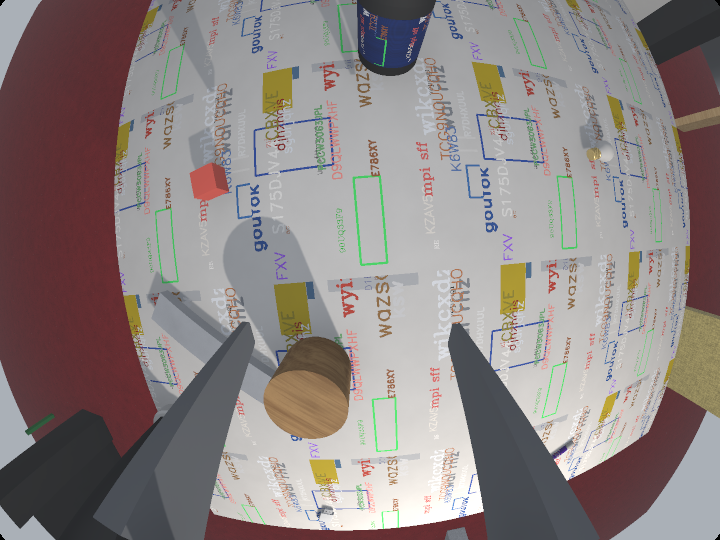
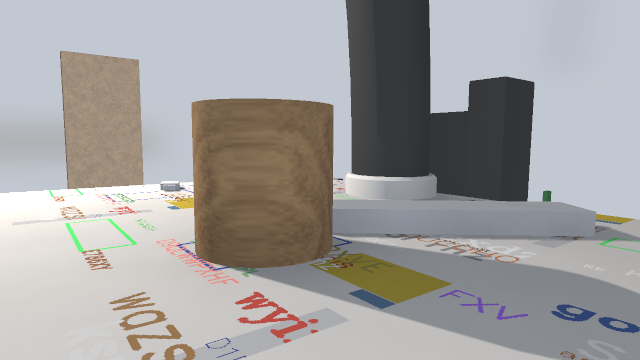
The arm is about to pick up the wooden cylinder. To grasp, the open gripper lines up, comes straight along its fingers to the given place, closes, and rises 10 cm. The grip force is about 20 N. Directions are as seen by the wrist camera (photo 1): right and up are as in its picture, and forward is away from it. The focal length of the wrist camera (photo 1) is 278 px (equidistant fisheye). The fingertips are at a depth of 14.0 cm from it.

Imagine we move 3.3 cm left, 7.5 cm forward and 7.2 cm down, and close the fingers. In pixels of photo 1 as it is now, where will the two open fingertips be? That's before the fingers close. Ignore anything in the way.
(255, 390) and (377, 396)

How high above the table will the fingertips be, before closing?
4.6 cm

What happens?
It's held firmly, and lifts cleanly.
